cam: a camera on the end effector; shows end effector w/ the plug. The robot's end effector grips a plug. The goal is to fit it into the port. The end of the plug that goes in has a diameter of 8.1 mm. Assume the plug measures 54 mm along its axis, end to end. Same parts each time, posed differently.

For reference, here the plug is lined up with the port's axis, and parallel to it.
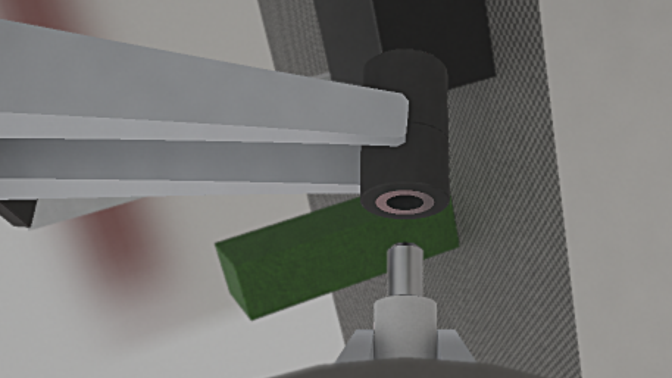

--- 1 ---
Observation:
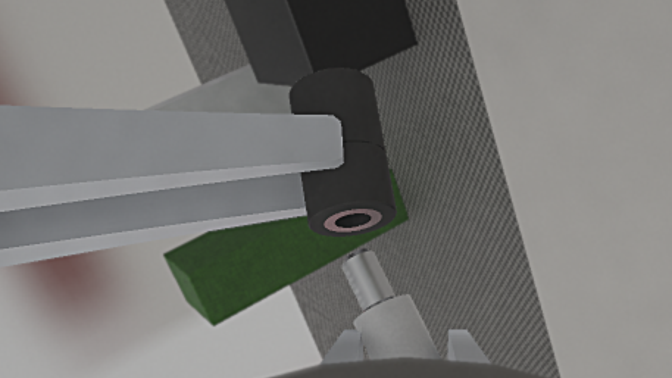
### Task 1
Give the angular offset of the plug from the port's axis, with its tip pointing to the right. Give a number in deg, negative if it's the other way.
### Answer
-15.9

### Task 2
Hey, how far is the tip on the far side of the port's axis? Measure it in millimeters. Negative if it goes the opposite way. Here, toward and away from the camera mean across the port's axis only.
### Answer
-4.9

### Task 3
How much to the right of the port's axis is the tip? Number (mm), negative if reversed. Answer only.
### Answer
-0.7

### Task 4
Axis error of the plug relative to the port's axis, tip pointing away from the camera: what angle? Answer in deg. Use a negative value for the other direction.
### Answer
-3.0

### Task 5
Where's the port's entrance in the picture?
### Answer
(353,220)

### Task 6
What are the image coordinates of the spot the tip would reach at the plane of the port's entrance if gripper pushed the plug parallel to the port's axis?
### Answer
(348,213)

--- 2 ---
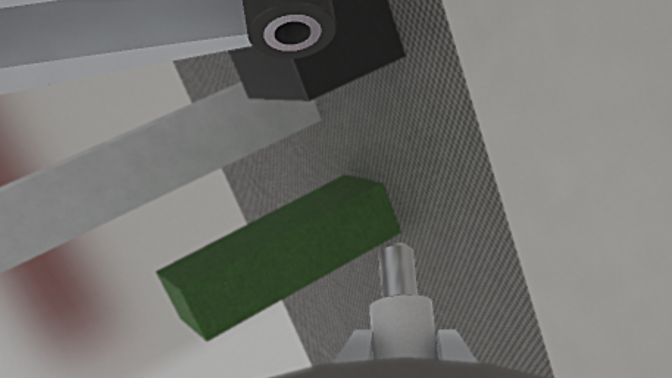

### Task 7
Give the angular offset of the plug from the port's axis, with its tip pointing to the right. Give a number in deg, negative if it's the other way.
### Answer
5.7

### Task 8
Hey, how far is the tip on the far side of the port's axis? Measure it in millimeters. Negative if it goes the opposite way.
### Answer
9.3

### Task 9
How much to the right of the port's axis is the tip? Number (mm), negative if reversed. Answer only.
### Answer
14.3

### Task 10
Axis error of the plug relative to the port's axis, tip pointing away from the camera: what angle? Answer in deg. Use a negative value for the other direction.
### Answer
0.6

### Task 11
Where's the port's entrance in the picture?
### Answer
(292,33)

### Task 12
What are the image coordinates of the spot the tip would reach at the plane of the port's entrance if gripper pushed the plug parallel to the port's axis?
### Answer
(355,46)

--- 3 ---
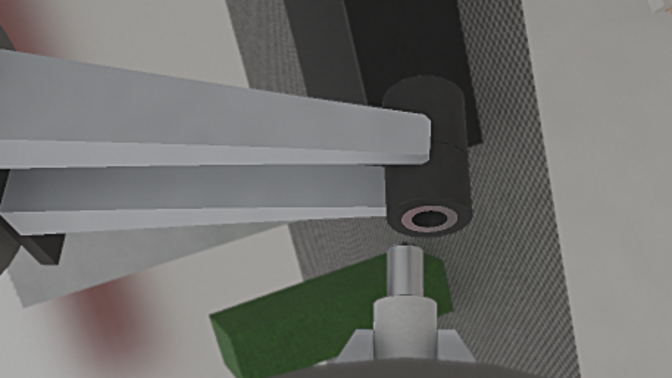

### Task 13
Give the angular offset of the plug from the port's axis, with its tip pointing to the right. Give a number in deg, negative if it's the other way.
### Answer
2.1

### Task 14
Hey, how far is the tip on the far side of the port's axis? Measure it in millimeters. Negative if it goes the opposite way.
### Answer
-7.0

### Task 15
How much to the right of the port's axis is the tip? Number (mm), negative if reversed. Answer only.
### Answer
-6.1

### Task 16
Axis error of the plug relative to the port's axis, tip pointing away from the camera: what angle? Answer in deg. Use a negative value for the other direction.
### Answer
-4.8

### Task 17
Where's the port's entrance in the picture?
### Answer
(429,219)

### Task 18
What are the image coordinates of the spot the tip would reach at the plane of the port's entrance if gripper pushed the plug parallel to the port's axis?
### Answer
(403,206)

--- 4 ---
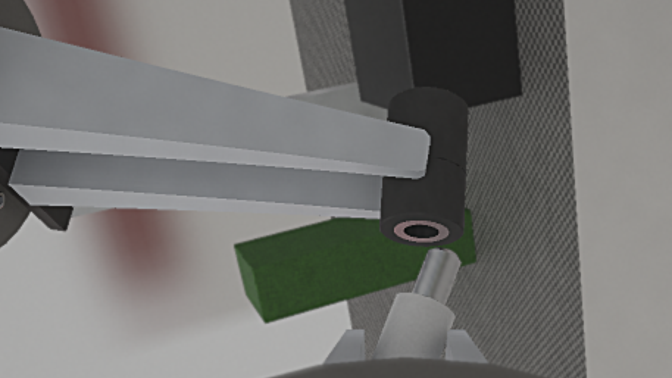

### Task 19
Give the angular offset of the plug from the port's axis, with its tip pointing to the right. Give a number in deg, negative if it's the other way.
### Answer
16.9

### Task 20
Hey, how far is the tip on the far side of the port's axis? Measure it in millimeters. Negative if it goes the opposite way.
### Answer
-11.0

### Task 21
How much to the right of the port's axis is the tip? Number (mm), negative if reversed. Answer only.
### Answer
6.1

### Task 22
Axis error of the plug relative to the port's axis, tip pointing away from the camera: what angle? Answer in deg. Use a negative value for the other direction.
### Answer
1.8

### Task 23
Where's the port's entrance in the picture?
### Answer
(421,231)

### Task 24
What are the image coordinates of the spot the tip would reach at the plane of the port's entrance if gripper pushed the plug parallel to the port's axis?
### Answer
(447,214)

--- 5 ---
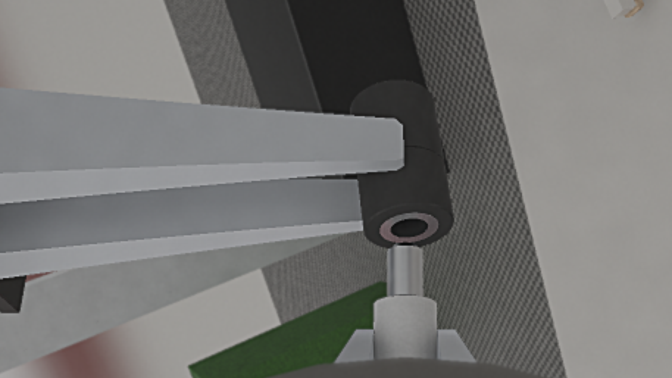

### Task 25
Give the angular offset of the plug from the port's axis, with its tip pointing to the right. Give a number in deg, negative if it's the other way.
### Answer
7.2

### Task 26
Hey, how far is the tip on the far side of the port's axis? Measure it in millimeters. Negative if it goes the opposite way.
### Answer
1.5

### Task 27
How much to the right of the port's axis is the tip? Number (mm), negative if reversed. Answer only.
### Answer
-1.5

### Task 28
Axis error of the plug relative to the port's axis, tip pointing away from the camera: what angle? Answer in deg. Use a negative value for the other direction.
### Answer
-7.0

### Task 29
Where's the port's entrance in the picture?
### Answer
(409,228)

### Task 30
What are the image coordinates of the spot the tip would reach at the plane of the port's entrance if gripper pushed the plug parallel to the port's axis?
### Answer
(403,232)

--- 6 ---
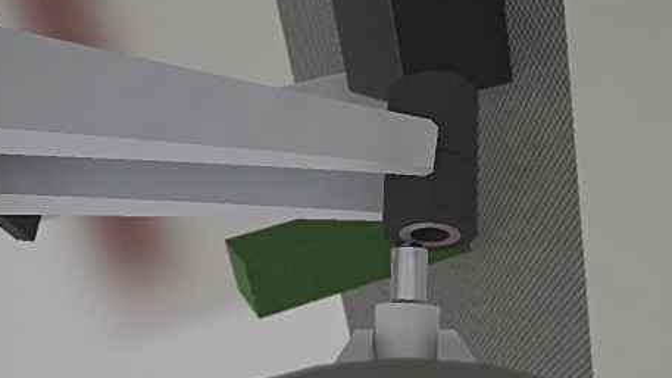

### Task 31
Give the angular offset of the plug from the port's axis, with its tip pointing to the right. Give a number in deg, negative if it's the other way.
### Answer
0.7

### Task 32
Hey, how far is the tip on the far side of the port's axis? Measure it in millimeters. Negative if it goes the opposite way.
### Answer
4.5

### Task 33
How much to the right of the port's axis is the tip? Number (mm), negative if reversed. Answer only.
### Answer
-4.3

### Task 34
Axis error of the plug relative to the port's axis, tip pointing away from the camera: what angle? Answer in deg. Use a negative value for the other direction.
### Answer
-10.8

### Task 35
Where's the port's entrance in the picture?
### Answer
(429,234)

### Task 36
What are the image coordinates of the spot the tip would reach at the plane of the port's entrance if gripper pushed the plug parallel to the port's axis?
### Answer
(410,241)

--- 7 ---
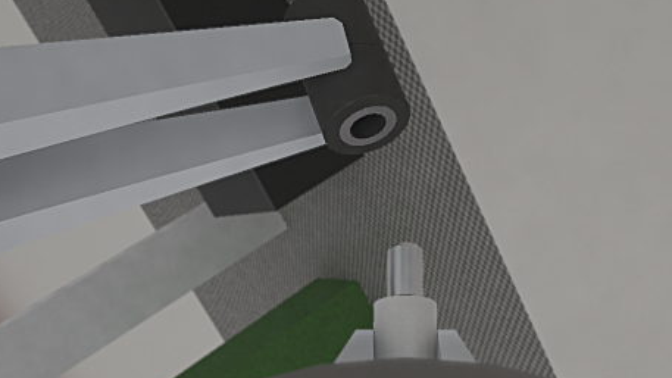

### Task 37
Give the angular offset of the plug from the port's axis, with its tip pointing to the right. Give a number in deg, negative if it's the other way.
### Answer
19.8

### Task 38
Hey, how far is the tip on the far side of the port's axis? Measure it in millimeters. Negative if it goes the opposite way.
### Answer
11.2

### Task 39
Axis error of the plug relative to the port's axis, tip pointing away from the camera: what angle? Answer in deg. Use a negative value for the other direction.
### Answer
-3.8

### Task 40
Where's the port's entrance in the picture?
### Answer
(368,126)

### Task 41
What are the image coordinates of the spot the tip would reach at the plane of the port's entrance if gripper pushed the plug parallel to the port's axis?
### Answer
(369,155)
